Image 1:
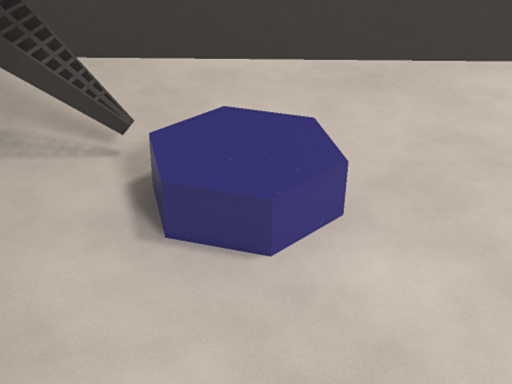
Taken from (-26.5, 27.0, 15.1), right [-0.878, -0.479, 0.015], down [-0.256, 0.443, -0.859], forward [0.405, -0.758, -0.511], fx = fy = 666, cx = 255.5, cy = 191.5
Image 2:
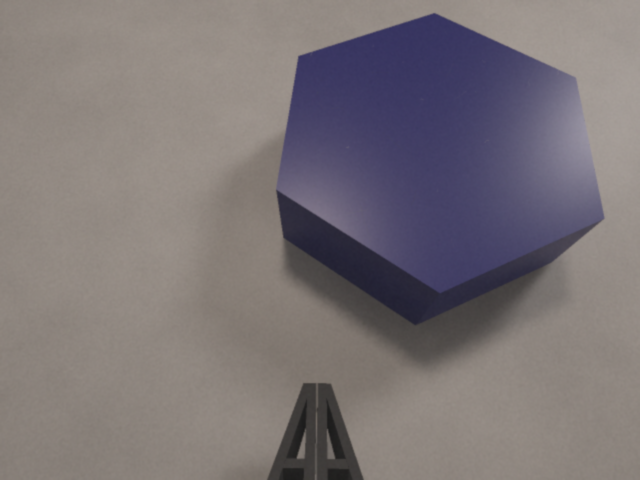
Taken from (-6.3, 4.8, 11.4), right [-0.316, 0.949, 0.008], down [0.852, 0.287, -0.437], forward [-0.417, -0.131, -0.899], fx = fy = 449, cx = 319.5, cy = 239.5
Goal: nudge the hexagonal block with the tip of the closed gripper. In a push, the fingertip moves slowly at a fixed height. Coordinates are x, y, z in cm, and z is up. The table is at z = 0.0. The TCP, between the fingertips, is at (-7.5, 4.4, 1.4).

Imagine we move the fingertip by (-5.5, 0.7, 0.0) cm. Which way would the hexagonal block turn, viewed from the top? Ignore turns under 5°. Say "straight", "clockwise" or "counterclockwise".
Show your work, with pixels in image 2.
The push goes from (316, 395) to (408, 196).
In image 2, it goes mostly up.
The center of mass is at (425, 159).
The push's line passes through the center of mass.
Pushing up, through the center of mass, slides it with almost no turn.
Answer: straight
